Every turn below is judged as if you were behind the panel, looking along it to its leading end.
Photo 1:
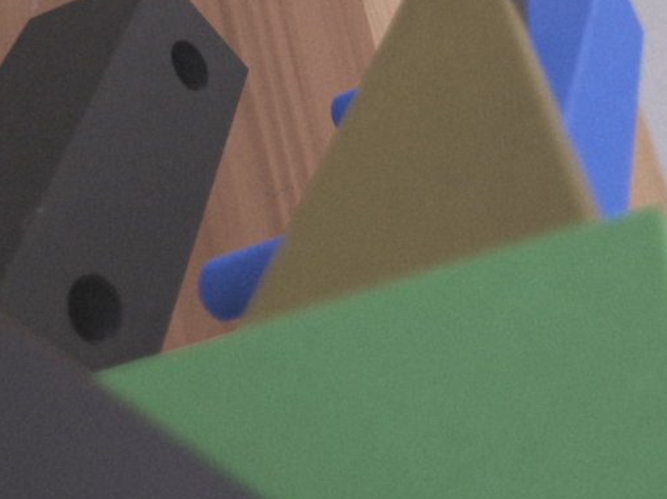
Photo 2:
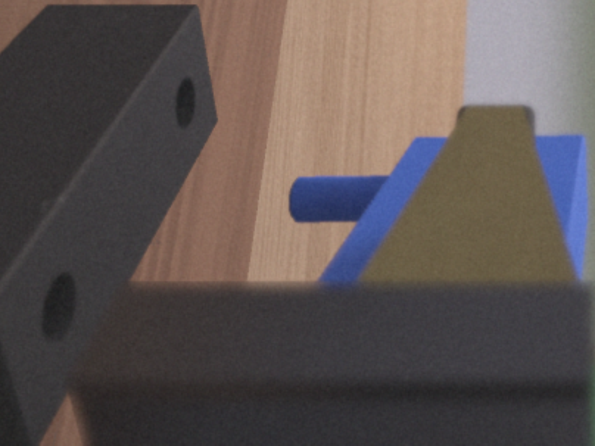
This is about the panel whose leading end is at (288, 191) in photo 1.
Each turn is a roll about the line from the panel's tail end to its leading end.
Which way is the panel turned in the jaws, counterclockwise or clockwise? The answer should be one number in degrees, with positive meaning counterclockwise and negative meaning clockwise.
-18.6
